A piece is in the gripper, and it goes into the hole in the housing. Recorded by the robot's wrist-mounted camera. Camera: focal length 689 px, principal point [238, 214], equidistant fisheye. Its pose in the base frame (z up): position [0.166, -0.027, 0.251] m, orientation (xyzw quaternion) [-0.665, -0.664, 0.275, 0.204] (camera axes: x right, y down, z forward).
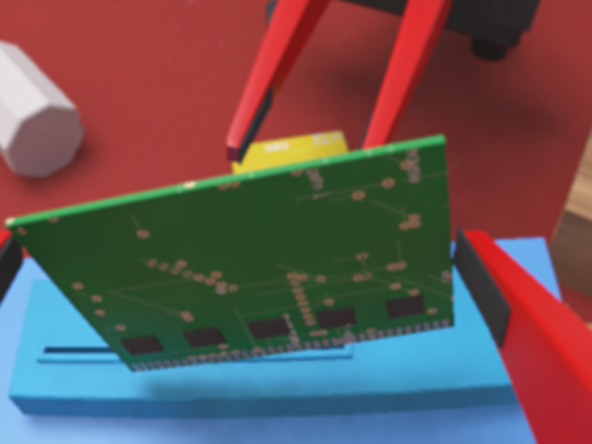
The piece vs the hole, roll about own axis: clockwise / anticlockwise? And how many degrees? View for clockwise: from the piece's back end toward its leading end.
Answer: 1° anticlockwise
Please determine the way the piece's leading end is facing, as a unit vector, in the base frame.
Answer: [-0.01, 0.18, -0.98]
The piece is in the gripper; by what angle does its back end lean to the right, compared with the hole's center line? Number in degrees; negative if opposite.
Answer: -10
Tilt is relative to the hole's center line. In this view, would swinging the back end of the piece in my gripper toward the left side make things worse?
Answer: Yes
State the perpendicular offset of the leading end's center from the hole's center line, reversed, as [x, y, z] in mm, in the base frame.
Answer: [-5.8, -23.9, 0.0]
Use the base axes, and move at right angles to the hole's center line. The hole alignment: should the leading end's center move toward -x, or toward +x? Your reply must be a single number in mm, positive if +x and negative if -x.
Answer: -5.8
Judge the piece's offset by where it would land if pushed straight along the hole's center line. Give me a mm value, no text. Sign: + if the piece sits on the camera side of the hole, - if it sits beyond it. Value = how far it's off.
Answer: 10.7
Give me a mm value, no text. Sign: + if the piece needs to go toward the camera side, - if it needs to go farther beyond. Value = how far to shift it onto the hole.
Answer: -10.7
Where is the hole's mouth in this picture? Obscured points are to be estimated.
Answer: [188, 349]
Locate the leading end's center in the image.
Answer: [287, 350]
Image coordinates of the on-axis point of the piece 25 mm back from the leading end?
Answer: [259, 291]
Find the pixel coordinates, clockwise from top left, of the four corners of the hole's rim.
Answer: [48, 346], [339, 341], [340, 349], [47, 353]
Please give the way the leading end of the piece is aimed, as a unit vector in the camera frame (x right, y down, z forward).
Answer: [0.27, 0.61, 0.74]
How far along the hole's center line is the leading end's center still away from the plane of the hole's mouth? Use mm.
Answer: 9.6 mm
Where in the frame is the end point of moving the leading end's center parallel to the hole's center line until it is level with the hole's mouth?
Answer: [288, 369]
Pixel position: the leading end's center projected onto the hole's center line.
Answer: [182, 329]
